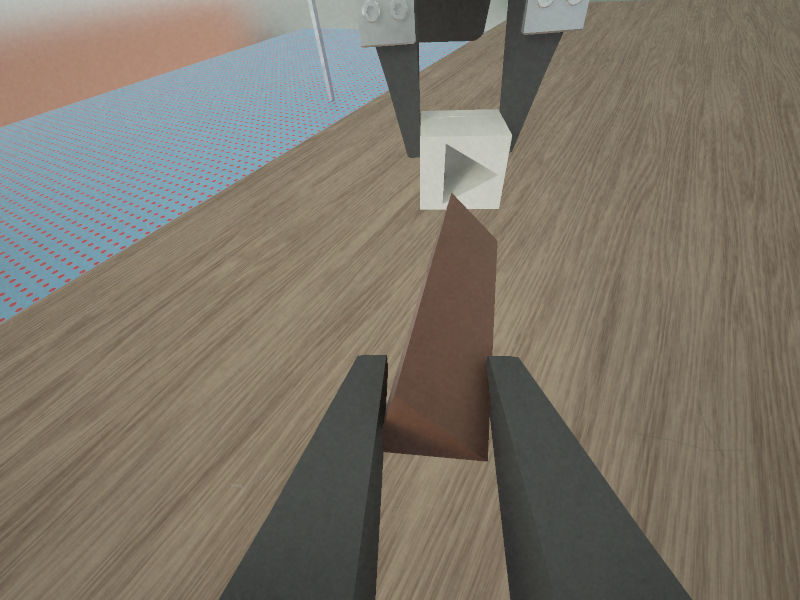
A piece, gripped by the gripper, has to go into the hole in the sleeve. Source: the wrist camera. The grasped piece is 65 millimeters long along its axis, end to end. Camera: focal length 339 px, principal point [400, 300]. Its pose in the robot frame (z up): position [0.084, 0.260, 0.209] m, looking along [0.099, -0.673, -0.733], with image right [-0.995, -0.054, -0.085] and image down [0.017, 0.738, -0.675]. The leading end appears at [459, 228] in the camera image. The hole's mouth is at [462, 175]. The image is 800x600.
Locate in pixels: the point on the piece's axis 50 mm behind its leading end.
[432, 363]
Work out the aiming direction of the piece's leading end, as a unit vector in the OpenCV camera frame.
[0.23, -0.66, 0.72]
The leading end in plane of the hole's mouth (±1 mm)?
no
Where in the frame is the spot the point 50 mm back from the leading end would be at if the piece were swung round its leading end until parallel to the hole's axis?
[478, 373]
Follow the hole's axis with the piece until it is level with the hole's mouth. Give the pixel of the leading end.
[453, 175]
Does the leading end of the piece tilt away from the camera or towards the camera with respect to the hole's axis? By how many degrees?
away, 4°
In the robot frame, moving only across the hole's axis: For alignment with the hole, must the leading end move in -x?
yes
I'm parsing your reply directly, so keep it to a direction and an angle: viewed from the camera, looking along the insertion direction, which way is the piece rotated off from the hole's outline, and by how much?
clockwise 14°
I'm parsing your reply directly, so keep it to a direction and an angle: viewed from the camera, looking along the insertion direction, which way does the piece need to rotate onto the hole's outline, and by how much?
counterclockwise 14°
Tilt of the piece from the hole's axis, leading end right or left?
right
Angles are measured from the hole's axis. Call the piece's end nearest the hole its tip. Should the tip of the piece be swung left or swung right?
It should be swung left.
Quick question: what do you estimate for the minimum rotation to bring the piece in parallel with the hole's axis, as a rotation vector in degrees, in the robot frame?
[-2, -1, 10]
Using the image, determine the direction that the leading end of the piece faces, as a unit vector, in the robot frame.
[-0.17, -0.98, -0.10]
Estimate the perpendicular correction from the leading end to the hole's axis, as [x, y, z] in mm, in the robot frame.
[-3.3, 0.0, -0.1]
